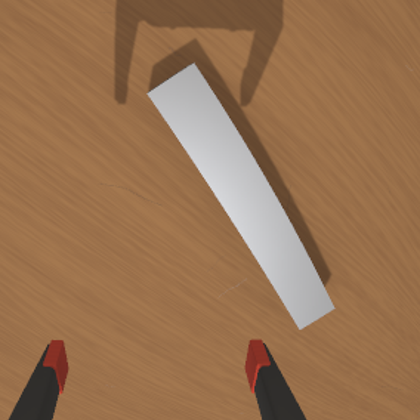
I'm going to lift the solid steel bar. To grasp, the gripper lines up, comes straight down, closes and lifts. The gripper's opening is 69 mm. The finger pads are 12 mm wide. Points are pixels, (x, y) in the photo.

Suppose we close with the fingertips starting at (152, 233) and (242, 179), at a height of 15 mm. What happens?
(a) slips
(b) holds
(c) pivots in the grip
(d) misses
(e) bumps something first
e
